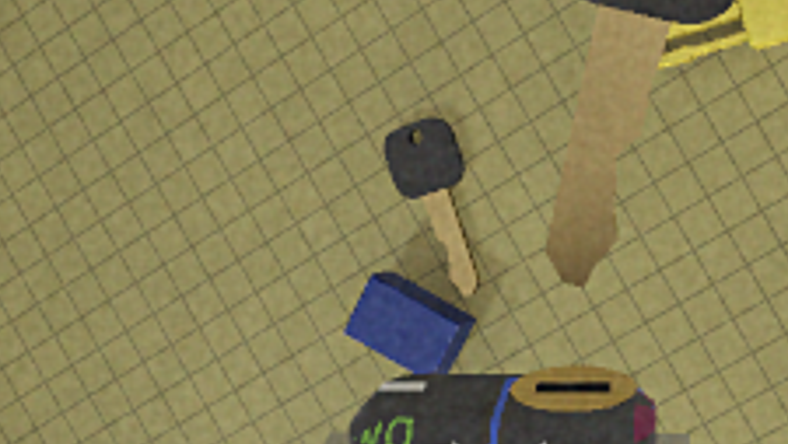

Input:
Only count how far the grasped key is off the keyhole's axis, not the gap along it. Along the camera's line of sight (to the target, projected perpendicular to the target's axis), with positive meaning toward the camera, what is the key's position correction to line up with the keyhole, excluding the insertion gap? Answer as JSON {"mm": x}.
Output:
{"mm": 4}
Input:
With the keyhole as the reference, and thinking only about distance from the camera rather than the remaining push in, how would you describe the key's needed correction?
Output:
Closer to the camera
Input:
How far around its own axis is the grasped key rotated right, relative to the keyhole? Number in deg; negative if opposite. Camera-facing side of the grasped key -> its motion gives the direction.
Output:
0
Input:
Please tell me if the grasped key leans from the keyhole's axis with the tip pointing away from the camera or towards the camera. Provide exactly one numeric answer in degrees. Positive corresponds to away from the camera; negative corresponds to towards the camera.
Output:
+1
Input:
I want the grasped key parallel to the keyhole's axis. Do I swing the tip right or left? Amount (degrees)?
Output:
Right, 13°
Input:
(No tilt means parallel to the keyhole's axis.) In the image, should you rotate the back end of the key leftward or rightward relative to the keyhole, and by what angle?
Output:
Leftward, 13°
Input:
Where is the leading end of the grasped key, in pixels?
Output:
(574, 281)
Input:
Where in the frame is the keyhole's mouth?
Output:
(573, 387)
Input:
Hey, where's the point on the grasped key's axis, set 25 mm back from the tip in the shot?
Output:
(626, 54)
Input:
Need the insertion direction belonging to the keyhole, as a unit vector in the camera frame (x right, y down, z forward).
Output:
[0.01, 0.96, 0.28]
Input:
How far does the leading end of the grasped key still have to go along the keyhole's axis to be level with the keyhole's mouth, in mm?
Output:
11 mm
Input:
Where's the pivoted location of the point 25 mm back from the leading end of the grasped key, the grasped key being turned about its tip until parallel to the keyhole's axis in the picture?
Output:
(569, 47)
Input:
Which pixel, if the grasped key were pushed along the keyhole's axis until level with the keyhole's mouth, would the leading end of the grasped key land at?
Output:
(576, 374)
